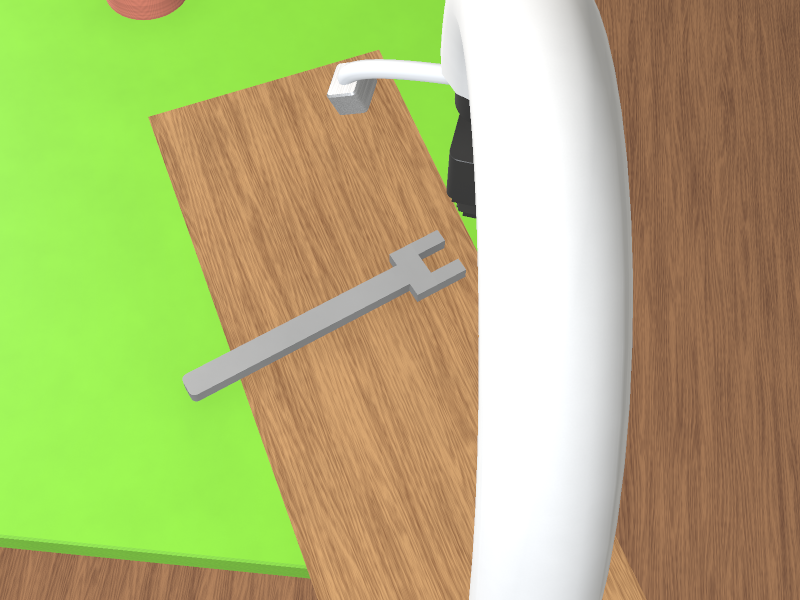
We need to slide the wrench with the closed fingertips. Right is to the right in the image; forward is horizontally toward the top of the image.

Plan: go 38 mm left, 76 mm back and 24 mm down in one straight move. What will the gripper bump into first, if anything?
The wrench
